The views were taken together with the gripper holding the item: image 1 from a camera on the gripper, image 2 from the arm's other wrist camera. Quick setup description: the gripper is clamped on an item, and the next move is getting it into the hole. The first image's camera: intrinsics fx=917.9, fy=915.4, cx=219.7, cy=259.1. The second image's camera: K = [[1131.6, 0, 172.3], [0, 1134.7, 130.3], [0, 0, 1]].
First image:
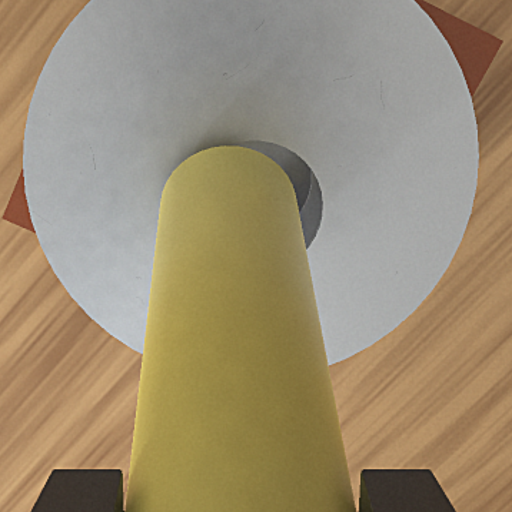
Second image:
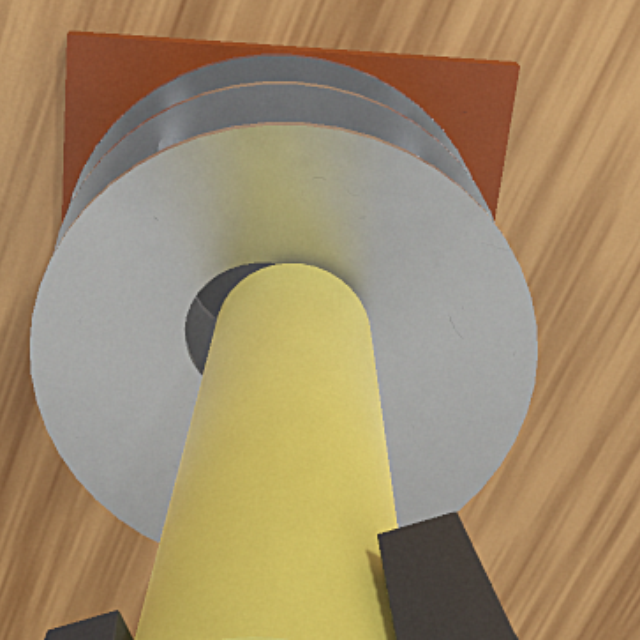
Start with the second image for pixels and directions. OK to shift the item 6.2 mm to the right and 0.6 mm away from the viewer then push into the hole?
No. That move goes the wrong way. Swing the item's back end 3° to the right and 10° away from the viewer, pivoting on its tip. Move the item 6.2 mm to the left and 0.6 mm away from the viewer. Then slide it straight in.
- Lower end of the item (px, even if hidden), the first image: (228, 206)
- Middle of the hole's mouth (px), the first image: (254, 208)
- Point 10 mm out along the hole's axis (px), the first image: (255, 220)
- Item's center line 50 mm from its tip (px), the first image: (232, 322)
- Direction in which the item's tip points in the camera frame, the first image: [-0.01, -0.48, 0.88]
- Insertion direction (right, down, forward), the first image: [0.00, -0.32, 0.95]
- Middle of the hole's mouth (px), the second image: (262, 333)
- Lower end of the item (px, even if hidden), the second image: (292, 335)
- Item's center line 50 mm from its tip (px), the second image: (286, 442)
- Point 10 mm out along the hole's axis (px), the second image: (263, 358)
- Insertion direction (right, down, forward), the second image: [0.05, -0.33, 0.94]
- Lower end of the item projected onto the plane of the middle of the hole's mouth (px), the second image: (292, 329)
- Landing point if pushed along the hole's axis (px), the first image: (228, 203)
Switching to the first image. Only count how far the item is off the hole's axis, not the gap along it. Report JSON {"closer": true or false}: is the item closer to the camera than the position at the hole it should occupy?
{"closer": true}
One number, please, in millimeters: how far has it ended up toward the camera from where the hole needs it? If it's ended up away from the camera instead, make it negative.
+1.7 mm
